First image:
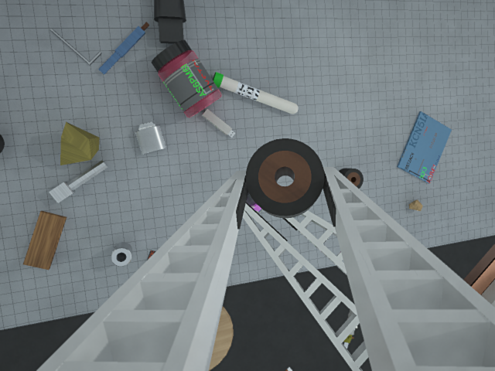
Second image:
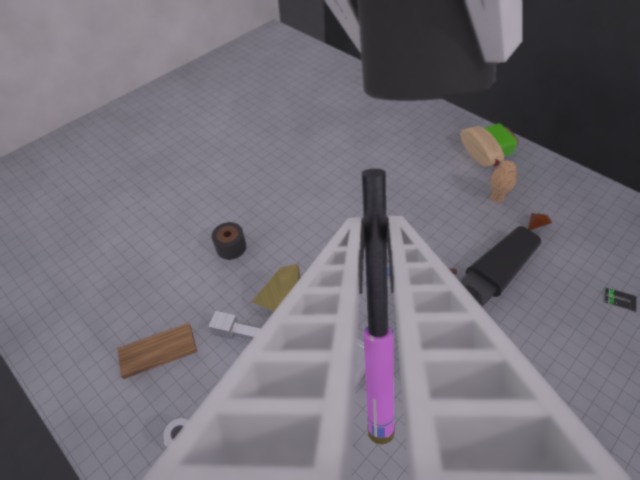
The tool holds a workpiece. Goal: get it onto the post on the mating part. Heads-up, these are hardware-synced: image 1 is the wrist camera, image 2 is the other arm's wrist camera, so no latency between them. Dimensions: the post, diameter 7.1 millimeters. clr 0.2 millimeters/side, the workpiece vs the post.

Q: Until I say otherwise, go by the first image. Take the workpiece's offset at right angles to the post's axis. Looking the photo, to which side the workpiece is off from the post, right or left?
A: Right
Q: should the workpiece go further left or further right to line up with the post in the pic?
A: further left
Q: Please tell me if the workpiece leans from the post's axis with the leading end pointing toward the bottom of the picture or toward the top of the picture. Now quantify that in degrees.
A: 0 deg
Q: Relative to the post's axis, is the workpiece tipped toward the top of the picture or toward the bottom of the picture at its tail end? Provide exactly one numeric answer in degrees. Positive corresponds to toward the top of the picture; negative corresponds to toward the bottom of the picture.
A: 0
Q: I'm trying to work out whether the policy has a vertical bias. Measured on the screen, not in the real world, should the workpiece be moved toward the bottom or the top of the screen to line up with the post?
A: Top
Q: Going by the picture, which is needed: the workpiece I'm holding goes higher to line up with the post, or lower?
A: higher
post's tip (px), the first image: [243, 189]
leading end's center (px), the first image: [285, 184]
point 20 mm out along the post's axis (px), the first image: [240, 184]
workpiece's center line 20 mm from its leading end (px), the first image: [284, 177]
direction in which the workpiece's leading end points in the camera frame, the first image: [0.11, 0.15, 0.98]
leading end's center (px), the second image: [427, 87]
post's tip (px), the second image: [373, 172]
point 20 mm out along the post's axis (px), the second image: [371, 103]
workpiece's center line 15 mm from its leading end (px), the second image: [426, 17]
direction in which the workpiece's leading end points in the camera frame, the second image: [0.10, 0.89, 0.44]
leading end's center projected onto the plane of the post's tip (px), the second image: [424, 192]
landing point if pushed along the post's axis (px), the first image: [284, 191]
